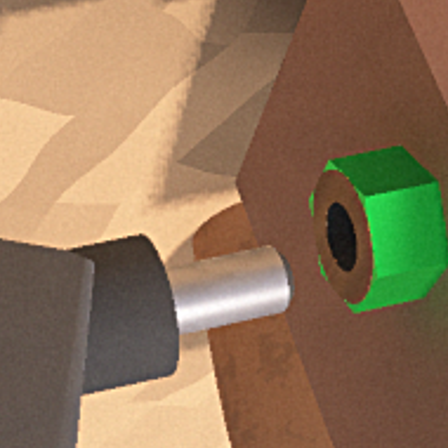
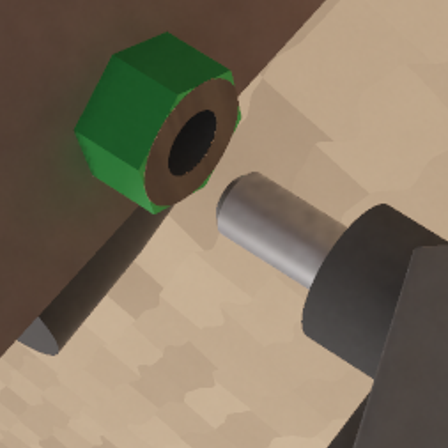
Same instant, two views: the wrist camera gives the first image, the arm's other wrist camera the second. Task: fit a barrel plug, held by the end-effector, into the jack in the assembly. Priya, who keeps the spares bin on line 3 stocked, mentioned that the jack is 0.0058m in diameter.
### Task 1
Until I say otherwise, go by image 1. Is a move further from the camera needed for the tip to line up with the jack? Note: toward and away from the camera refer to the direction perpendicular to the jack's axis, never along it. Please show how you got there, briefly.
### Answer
Image 1: tip at (284, 277), jack at (341, 237)
Image 2: tip at (232, 198), jack at (192, 143)
Let g be the gap along the axis, d the offset away from image 1's camera, and s the offset downward in image 1
s ≈ 2.2 mm
In image 1 it looks 5.0 mm out along the axis: 0.92 g + 0.39 d = 5.0
In image 2 it looks 1.9 mm across the axis (down is positive): -0.73 d + 0.69 s = 1.9
Solving: g = 5.7 mm, d = -0.5 mm
Answer: yes
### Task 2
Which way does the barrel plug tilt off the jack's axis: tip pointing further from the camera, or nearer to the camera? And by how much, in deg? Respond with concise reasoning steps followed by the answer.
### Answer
Tip at (284, 277)
10 mm back along its center line: (166, 302)
If it were straight, that would be at (166, 302)
The difference has a component of 0.0 px nearer to the camera
At about 3.44 px/mm, that's 0.0 / 3.44 = 0.0 mm
Its rear end leans asin(0.0 / 10) = 0° that way
Answer: 0°
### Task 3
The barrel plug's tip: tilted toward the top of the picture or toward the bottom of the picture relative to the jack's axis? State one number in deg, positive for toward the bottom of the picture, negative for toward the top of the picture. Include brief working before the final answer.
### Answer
Tip at (284, 277)
10 mm back along its center line: (166, 302)
If it were straight, that would be at (166, 302)
The difference has a component of 0.0 px toward the top of the picture
At about 12.56 px/mm, that's 0.0 / 12.56 = 0.0 mm
Its rear end leans asin(0.0 / 10) = 0° that way
Answer: 0
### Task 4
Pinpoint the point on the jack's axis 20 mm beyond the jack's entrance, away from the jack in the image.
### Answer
(107, 287)
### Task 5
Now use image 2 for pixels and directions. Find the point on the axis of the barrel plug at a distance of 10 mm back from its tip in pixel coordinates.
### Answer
(338, 264)
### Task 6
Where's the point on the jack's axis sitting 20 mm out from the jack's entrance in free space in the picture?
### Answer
(402, 274)
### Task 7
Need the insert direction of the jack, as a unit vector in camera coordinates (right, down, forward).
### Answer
[-0.83, -0.52, 0.19]
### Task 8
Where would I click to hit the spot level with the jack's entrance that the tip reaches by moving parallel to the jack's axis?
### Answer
(173, 161)
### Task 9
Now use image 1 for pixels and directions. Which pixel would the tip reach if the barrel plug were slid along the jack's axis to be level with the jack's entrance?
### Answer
(350, 262)
